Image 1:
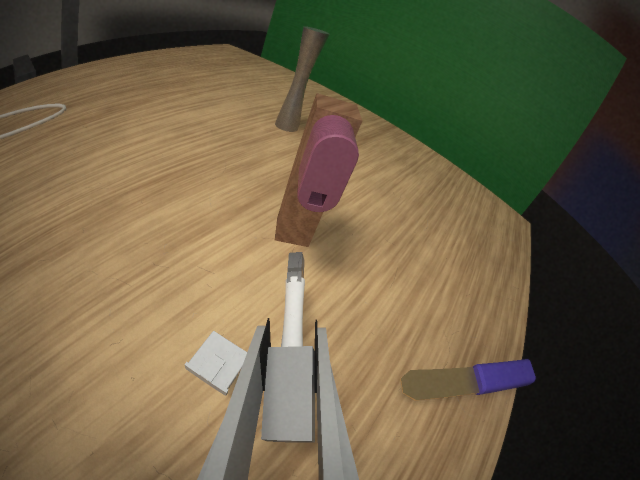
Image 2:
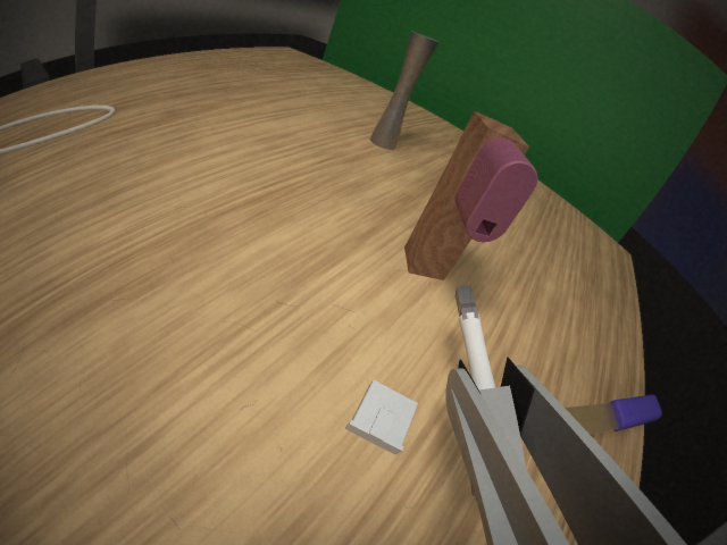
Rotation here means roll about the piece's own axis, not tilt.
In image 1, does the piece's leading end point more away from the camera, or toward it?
away
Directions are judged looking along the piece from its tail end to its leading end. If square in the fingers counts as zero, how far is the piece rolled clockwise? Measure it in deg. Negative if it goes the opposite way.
-9
